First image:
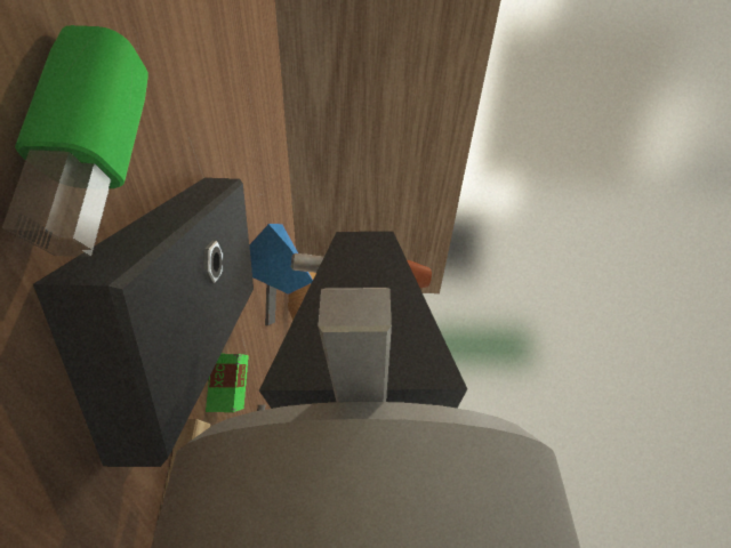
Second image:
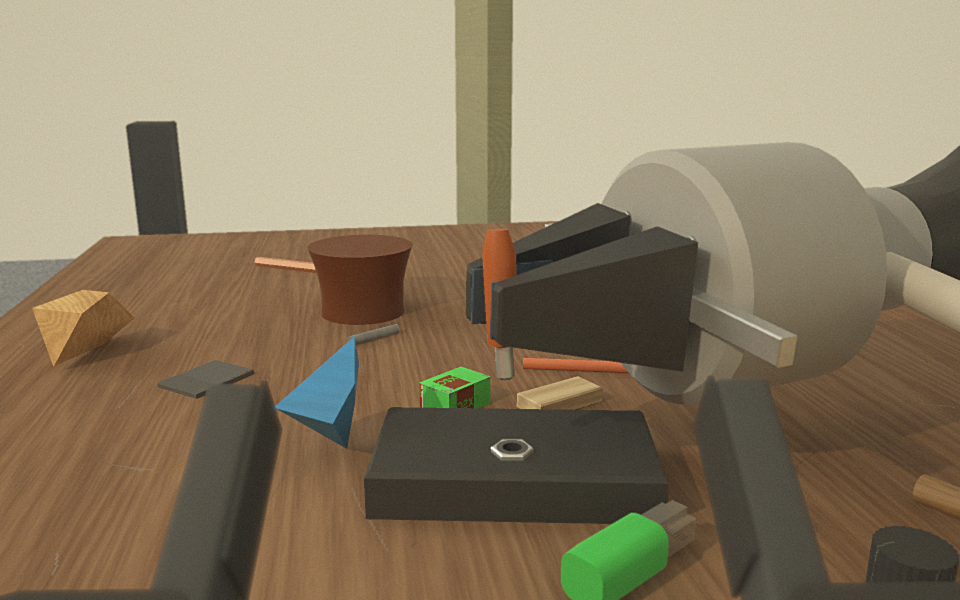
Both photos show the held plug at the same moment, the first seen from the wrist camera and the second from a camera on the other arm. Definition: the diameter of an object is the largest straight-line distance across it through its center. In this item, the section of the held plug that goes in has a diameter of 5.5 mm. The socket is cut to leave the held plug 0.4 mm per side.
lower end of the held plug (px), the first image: (291,261)
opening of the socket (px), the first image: (216,262)
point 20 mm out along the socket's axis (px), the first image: (281,263)
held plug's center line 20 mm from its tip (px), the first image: (353,268)
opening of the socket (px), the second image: (512,447)
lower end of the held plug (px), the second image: (505,378)
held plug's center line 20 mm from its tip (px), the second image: (502,313)
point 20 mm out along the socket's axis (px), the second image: (512,387)
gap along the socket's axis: 22.9 mm
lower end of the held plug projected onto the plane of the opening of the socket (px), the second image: (505,447)
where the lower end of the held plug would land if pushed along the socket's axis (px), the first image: (218,259)
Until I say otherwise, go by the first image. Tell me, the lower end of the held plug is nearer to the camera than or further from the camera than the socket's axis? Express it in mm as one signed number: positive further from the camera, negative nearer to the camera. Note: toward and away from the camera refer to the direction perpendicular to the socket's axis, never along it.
2.0
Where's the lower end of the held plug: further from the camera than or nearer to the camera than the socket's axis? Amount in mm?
further, 2.0 mm
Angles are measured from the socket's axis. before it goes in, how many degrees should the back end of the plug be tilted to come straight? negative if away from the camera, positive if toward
+6°
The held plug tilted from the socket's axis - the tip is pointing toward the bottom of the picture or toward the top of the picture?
up
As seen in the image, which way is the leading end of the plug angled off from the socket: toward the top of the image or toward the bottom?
top
